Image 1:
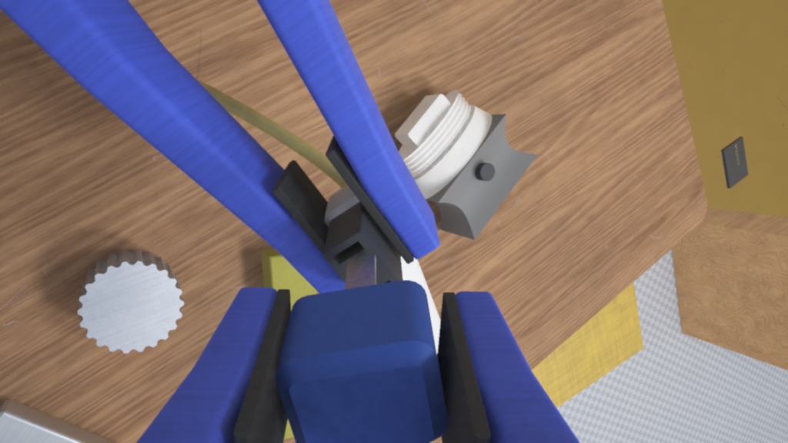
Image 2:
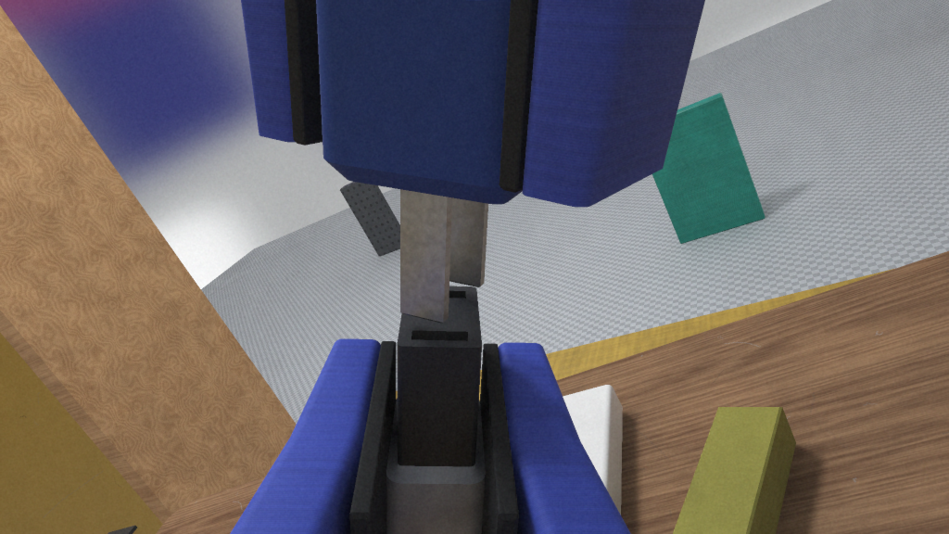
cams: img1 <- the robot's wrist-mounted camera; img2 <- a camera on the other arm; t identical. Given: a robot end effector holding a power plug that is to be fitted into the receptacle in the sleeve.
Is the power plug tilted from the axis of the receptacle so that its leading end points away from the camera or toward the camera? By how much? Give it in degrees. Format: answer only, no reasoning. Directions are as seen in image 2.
0.0°
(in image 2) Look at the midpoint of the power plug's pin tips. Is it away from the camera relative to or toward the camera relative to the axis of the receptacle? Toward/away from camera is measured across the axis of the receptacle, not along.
Away
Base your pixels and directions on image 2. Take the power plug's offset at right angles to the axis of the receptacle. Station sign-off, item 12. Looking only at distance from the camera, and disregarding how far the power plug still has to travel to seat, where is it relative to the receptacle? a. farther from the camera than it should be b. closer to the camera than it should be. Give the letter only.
a
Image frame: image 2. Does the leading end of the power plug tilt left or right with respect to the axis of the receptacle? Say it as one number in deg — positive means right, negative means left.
0.0
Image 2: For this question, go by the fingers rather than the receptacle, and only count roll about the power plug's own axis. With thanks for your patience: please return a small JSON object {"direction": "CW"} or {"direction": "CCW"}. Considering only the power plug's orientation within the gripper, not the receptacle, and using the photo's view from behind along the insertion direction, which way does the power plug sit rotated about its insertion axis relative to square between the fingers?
{"direction": "CCW"}
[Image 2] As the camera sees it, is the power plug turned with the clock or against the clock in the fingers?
against
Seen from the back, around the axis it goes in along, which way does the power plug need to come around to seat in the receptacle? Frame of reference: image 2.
Counterclockwise
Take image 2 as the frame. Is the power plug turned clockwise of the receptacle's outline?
Yes.
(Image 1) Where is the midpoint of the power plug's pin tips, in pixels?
[367, 281]
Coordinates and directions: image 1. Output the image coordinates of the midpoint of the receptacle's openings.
[364, 272]
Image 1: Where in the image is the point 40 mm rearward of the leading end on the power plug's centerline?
[364, 407]
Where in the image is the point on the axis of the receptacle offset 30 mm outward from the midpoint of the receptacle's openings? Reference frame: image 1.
[361, 355]
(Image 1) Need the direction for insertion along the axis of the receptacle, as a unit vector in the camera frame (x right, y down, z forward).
[-0.03, -0.42, 0.91]
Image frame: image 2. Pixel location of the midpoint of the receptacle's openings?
[440, 313]
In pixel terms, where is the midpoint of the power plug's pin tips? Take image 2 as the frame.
[444, 299]
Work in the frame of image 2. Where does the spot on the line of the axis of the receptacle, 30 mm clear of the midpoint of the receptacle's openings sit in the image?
[446, 90]
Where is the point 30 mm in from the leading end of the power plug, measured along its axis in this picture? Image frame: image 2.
[451, 77]
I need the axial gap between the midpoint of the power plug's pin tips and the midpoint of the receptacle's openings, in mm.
1.4 mm
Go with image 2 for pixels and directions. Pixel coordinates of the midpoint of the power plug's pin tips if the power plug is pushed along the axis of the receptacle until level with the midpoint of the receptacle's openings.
[444, 307]
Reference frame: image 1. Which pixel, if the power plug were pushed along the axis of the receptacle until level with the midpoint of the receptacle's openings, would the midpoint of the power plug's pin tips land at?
[367, 278]
